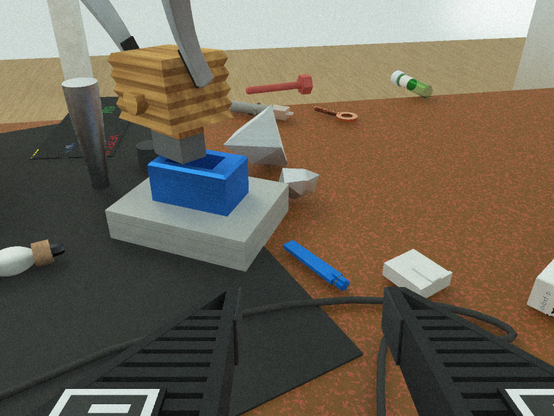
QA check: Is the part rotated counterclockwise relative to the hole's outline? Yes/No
No

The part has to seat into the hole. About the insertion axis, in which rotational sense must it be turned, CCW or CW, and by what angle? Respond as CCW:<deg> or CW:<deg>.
CCW:24

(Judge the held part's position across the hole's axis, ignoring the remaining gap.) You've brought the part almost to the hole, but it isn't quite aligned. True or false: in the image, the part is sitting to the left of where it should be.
True

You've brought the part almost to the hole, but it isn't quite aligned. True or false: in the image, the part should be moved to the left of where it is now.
False

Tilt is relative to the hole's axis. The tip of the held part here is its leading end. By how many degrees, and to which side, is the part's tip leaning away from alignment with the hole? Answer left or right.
2 degrees, right

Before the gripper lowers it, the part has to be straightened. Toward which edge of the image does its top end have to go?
Right

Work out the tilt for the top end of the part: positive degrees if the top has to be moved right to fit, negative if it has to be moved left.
+2°

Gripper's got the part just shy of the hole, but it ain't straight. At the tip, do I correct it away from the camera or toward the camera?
Away

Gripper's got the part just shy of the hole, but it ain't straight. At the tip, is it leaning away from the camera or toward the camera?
Toward

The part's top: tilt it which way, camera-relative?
Toward the camera.

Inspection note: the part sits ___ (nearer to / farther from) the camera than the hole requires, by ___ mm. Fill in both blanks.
Farther from, 3.7 mm

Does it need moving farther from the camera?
No.

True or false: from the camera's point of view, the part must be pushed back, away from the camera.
False
